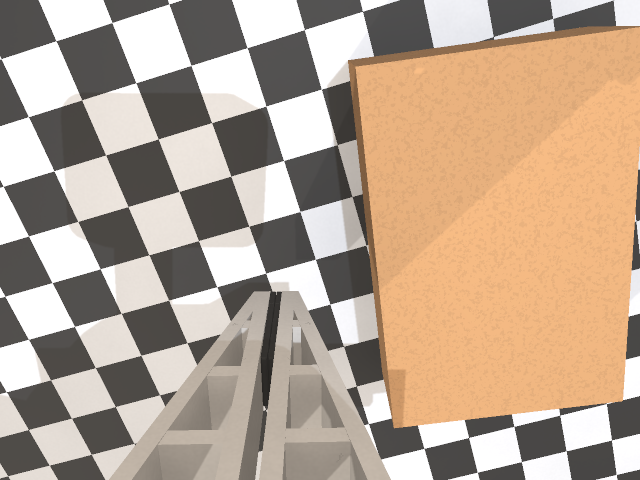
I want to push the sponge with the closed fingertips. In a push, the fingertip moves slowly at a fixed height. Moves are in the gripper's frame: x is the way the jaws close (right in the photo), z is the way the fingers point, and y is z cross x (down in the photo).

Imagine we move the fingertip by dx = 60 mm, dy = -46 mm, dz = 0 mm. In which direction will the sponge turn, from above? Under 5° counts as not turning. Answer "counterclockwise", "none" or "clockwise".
clockwise

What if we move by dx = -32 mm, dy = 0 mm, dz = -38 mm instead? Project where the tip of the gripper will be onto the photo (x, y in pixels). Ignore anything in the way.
(109, 401)

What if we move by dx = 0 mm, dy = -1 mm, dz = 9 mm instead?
(278, 295)

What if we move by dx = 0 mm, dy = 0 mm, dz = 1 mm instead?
(276, 310)

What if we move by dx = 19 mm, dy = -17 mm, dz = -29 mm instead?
(356, 304)

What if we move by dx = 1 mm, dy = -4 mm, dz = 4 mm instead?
(281, 290)

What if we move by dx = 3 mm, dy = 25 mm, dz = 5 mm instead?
(291, 378)

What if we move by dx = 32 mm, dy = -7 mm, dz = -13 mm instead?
(407, 312)
